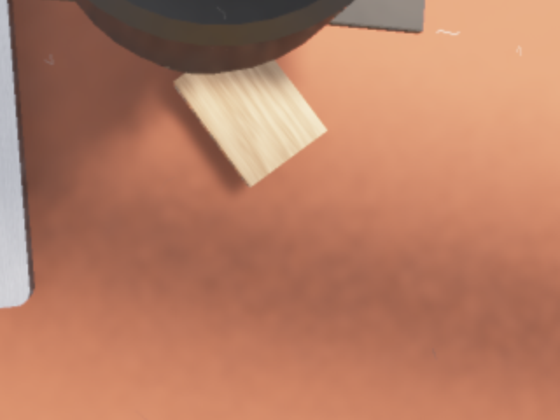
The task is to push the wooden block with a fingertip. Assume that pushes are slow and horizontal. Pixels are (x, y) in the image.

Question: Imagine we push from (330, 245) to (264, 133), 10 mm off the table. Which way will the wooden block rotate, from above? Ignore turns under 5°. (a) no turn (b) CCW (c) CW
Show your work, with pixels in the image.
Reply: In the image, it goes mostly up.
The center of mass is at (248, 107).
The push's line passes through the center of mass.
Pushing up, through the center of mass, slides it with almost no turn.
Answer: a
